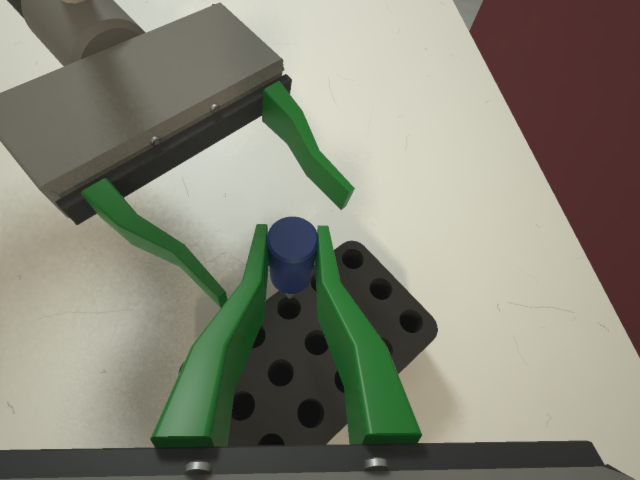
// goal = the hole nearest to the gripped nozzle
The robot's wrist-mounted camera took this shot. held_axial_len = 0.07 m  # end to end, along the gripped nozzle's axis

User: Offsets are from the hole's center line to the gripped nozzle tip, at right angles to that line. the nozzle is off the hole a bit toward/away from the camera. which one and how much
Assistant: toward, 1.5 mm
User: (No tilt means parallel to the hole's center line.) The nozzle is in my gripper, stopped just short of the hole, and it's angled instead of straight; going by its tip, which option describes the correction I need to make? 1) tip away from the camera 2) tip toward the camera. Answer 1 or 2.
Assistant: 2
